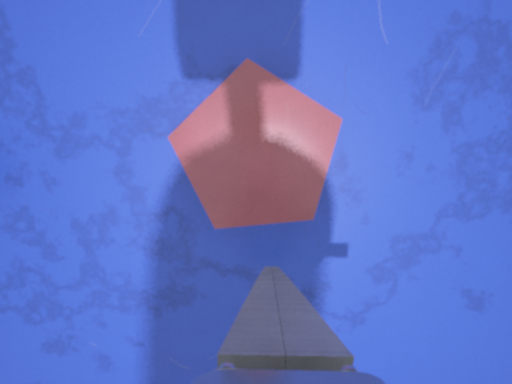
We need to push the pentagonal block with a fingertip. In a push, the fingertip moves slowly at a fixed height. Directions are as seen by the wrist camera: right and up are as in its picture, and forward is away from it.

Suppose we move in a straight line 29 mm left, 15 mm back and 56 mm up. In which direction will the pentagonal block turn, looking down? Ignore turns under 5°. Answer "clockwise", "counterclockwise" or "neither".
clockwise

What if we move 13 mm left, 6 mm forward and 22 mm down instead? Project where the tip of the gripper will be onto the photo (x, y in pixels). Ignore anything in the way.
(248, 306)

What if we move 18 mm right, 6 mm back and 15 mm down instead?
(305, 303)
